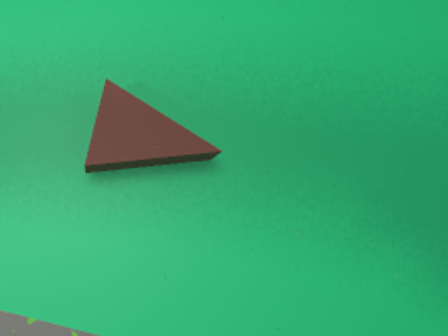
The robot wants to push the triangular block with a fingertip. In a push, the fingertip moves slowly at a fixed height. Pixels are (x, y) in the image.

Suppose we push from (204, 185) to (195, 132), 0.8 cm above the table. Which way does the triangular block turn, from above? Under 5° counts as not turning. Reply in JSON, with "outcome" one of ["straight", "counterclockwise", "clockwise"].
{"outcome": "counterclockwise"}
